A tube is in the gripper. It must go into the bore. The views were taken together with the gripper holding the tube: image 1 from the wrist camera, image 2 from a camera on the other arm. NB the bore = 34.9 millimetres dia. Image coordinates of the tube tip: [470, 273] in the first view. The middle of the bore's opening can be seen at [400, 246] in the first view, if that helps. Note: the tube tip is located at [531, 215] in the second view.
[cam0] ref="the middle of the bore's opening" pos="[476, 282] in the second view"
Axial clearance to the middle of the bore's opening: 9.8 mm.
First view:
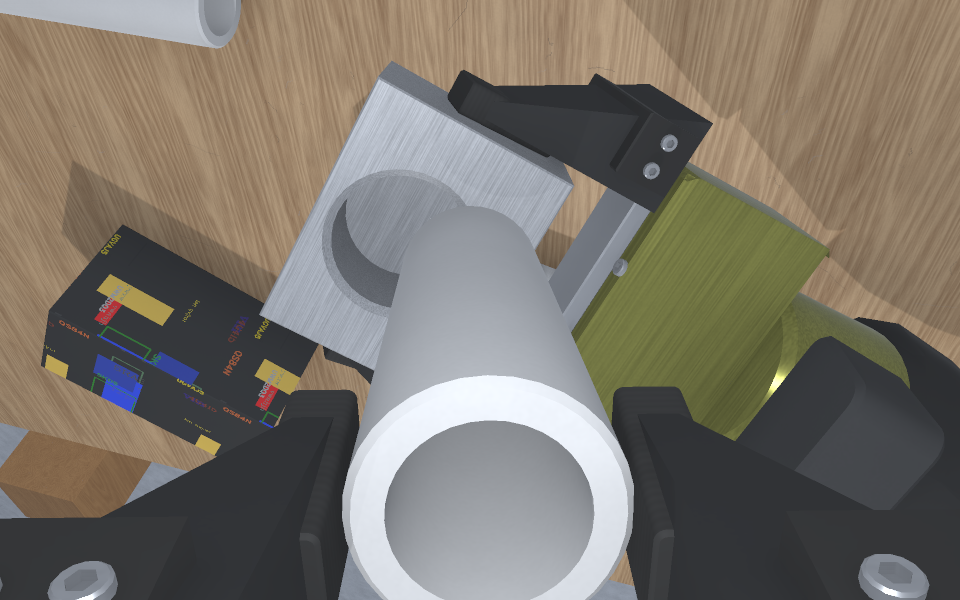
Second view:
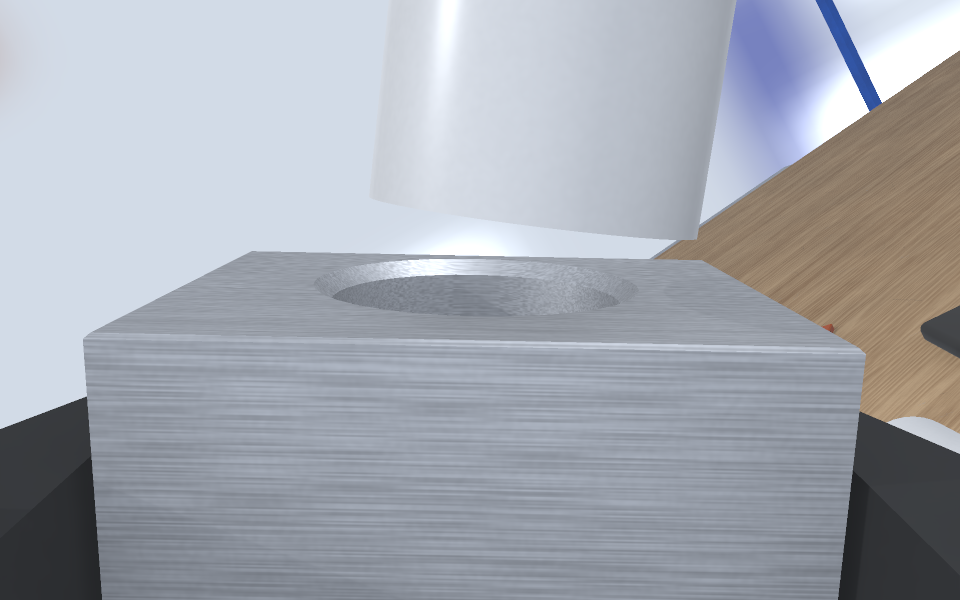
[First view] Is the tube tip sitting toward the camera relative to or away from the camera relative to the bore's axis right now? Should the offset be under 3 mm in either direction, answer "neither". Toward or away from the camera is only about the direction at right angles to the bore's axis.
neither
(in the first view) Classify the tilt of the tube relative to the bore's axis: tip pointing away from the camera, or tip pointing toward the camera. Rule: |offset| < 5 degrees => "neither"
Away
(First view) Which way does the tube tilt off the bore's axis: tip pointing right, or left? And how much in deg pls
0 degrees
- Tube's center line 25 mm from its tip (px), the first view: [472, 301]
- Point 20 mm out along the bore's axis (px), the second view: [479, 113]
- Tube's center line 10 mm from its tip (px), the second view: [545, 113]
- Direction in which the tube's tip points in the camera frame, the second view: [-0.12, 0.98, 0.16]
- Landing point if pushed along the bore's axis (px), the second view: [528, 311]
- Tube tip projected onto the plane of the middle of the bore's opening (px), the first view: [470, 259]
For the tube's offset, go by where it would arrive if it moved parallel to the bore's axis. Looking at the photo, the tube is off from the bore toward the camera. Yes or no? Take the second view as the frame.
Yes
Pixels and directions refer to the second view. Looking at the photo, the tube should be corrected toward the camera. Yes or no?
No
